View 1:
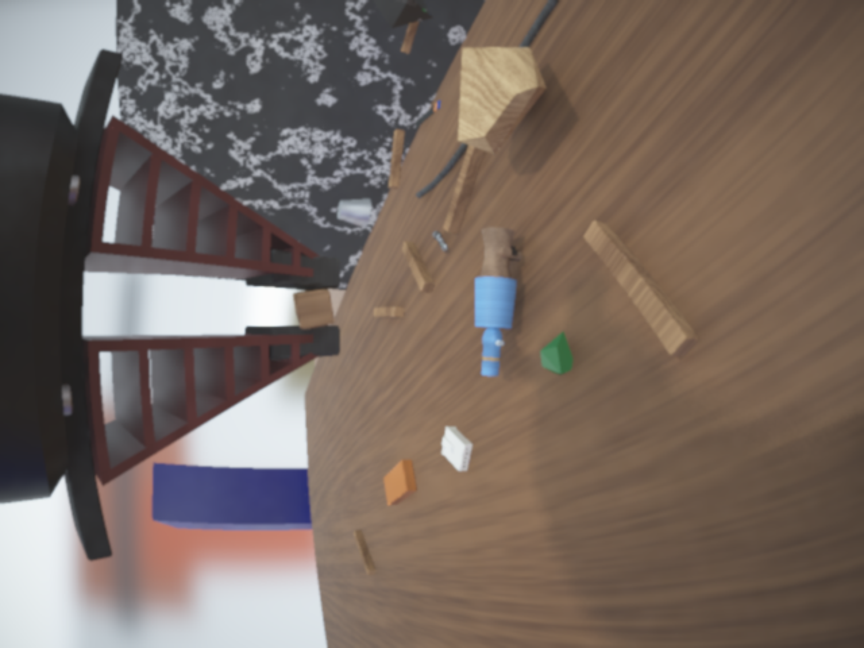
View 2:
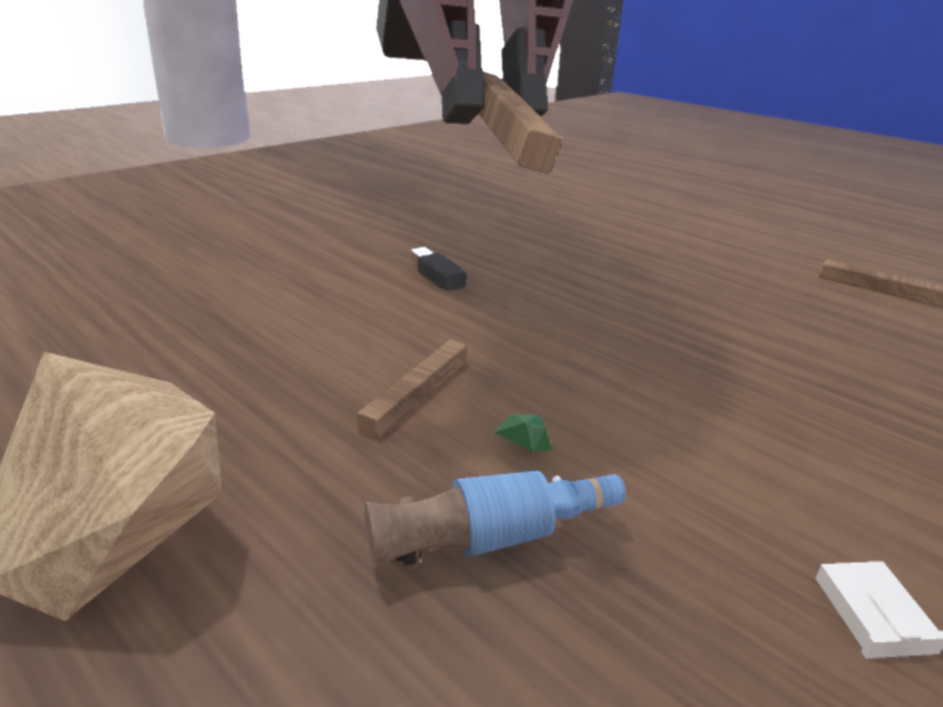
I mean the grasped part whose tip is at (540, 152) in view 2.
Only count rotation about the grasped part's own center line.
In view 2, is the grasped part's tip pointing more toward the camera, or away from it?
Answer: Toward
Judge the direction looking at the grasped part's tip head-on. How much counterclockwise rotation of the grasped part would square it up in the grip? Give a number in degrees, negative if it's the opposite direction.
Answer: 10
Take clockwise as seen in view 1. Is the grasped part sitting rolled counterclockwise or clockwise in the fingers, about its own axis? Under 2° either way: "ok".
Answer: Counterclockwise
